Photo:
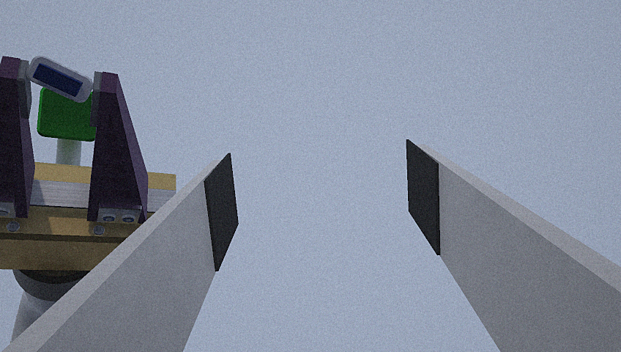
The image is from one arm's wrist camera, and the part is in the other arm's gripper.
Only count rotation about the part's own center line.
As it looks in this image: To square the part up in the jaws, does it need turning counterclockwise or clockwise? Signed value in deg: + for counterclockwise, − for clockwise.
19

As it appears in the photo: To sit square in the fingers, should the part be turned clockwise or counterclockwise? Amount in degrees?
19 degrees counterclockwise

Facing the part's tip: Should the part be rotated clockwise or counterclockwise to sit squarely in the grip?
Counterclockwise
